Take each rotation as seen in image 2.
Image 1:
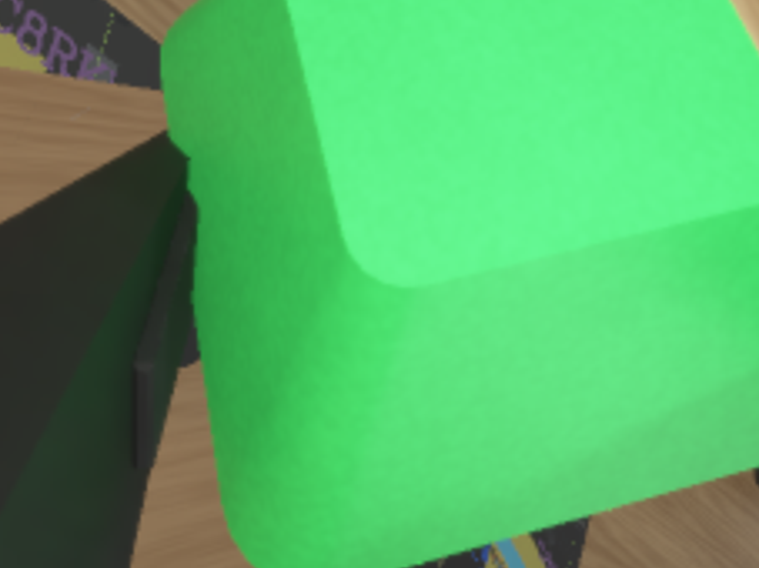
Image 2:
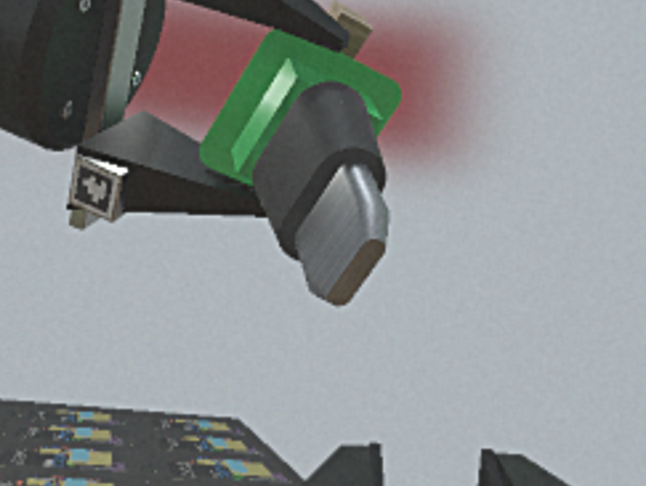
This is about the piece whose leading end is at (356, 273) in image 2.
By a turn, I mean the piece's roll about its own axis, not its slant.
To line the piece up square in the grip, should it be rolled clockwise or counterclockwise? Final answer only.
Counterclockwise
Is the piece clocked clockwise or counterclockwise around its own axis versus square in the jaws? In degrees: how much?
Clockwise, 16.7°
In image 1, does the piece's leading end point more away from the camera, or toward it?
Away
